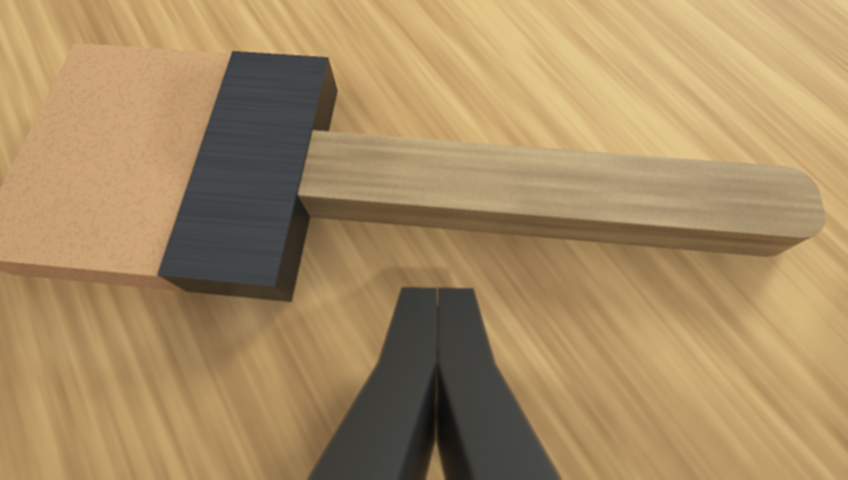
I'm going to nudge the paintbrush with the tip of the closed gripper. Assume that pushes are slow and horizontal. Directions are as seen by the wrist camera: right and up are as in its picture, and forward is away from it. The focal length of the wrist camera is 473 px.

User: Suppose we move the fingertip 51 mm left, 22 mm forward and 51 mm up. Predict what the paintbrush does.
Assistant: It slides along with almost no turn.

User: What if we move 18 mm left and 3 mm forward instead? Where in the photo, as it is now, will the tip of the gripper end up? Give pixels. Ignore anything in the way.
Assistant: (355, 321)

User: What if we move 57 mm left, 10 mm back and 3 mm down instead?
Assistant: (147, 347)
